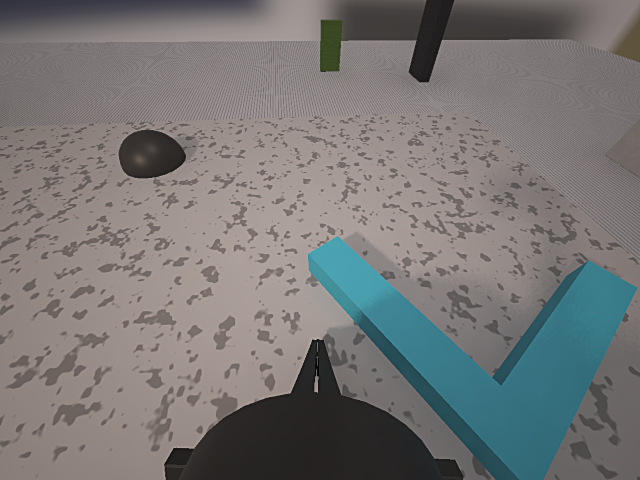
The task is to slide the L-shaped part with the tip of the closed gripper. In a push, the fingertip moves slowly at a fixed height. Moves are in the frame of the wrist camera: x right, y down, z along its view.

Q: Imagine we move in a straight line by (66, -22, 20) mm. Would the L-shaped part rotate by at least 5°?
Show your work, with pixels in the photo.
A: The push goes from (317, 347) to (413, 303).
In the photo, it goes mostly right.
The center of mass is at (475, 334).
The push's line passes above the center of mass.
Pushing right, above the center of mass, turns it clockwise.
Answer: Yes.

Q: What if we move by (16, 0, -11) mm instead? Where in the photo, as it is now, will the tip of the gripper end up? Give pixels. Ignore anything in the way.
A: (345, 355)

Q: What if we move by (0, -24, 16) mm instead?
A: (317, 302)

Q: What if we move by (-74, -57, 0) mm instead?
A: (195, 253)

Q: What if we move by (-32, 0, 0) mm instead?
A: (263, 347)
